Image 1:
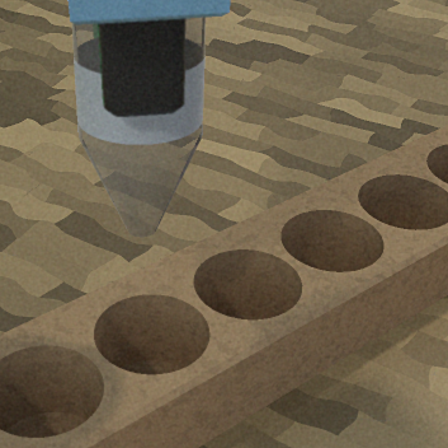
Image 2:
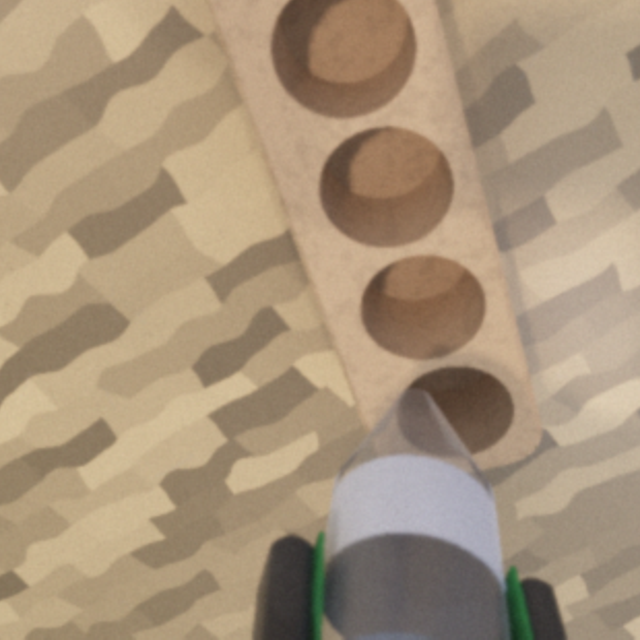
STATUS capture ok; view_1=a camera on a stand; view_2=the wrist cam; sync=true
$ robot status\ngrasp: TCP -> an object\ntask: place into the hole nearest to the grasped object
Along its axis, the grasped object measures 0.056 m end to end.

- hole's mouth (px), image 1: (151,332)
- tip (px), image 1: (141,229)
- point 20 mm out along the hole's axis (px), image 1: (152,271)
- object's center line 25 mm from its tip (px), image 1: (140,130)
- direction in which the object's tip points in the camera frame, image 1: [0.00, 0.80, 0.60]
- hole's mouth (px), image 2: (422,309)
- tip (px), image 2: (414,401)
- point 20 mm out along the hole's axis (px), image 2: (432,365)
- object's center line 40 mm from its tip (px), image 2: (411,589)
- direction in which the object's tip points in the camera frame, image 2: [0.12, -0.36, 0.93]
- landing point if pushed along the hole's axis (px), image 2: (404,312)
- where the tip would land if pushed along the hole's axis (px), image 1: (142,322)
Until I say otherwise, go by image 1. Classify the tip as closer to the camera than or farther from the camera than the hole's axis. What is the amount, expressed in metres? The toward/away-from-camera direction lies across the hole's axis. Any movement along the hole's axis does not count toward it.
farther, 0.004 m
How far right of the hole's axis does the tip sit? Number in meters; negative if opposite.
-0.002
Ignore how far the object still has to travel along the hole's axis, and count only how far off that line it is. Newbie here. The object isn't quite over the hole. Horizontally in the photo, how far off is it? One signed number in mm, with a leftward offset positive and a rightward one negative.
+2 mm
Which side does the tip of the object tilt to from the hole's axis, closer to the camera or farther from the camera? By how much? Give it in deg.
closer, 5.8°
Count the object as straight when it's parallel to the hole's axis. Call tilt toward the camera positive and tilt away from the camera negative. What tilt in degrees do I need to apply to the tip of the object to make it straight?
-5.8°
